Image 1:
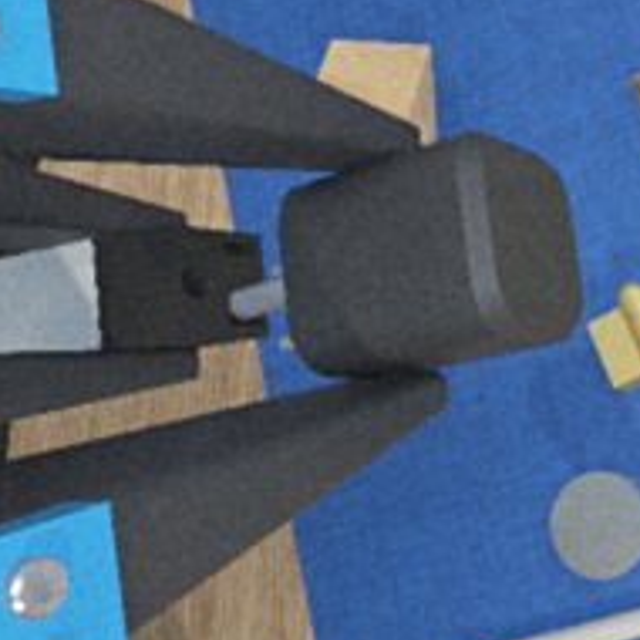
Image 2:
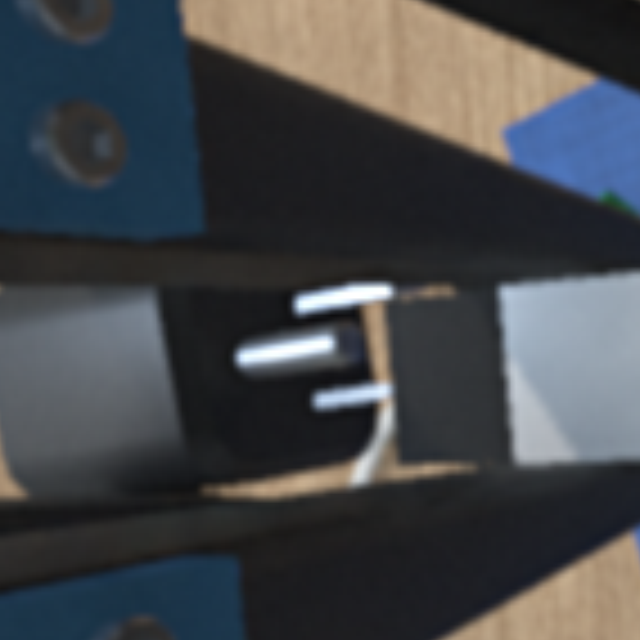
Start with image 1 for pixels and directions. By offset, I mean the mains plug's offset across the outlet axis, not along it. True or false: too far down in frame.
True
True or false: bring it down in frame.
False
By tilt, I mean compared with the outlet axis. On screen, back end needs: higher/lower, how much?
Lower, 4°
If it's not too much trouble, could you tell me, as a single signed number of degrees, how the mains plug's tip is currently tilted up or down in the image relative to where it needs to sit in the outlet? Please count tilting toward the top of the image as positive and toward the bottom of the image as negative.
-4°
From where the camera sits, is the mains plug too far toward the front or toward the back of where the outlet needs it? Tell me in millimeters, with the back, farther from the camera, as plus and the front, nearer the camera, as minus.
-1.8 mm
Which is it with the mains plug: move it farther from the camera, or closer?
Move it farther from the camera, 1.8 mm.
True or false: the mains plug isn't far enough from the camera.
True
